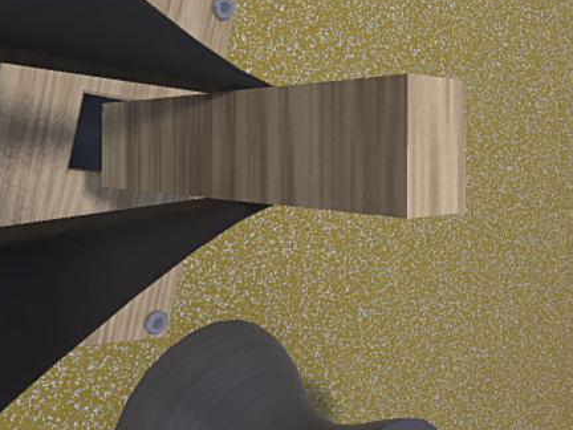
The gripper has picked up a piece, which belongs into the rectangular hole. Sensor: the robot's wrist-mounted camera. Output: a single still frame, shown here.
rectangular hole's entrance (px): (102, 135)
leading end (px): (128, 145)
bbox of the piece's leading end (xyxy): [101, 103, 153, 186]
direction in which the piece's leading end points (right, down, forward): [-0.73, 0.01, 0.68]
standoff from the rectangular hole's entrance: 22 mm
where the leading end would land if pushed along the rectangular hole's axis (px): (83, 131)
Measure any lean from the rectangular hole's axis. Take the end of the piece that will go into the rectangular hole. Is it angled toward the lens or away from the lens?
Away from the lens
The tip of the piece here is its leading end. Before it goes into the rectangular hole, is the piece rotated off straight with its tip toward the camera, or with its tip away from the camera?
It's rotated with its tip away from the camera.
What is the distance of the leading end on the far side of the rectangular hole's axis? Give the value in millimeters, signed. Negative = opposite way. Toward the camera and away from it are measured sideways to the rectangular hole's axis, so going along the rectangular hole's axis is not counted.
-5
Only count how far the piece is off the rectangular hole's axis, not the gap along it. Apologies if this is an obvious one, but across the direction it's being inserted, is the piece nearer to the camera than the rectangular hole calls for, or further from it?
nearer
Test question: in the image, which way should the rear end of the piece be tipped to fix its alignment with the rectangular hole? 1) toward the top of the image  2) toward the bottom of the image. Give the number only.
2
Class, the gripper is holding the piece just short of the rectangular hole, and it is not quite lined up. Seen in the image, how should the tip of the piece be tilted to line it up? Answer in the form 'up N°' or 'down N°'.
up 7.4°
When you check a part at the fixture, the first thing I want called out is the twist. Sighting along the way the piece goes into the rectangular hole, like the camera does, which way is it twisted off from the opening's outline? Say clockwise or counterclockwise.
counterclockwise
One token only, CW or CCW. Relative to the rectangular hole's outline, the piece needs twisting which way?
CW
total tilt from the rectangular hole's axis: 10.4°
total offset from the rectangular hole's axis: 5 mm
